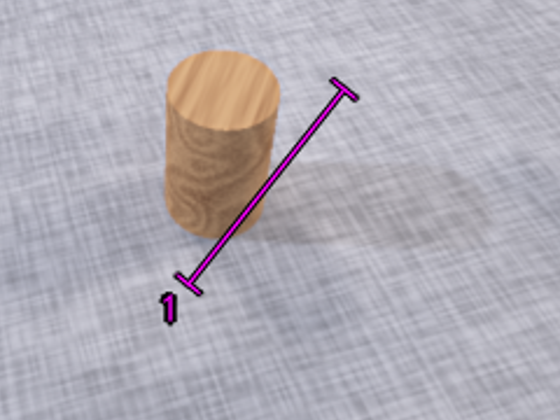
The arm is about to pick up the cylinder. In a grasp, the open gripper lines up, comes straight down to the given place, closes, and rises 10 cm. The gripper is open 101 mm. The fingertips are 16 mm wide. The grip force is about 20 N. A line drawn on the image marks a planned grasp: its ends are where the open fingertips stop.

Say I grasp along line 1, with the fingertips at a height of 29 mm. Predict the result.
It slips out as the fingers close.
